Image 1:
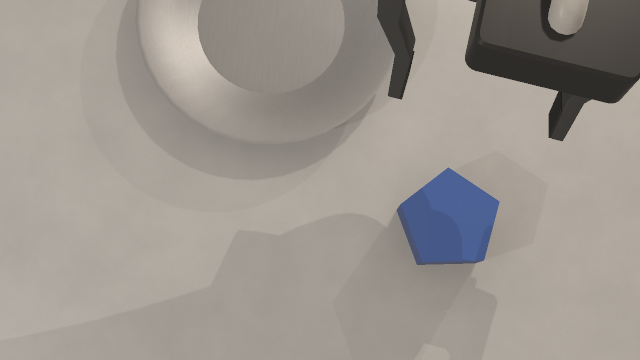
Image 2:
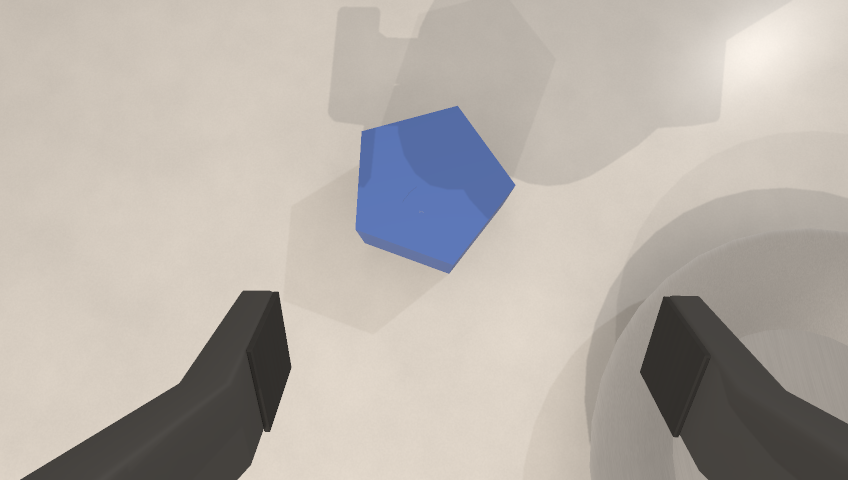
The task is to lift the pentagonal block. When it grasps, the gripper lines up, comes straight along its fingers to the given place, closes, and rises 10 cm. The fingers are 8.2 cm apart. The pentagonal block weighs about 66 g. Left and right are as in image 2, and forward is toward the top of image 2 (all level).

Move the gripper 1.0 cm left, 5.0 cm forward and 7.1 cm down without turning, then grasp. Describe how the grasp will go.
It's held firmly, and lifts cleanly.

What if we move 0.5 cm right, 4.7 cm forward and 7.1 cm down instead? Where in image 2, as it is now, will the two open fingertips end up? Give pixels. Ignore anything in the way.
(356, 204) and (568, 206)

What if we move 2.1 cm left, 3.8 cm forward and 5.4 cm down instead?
(274, 219) and (510, 222)

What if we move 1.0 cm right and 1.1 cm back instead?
(328, 379) and (699, 384)

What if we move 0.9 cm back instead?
(282, 370) and (652, 375)
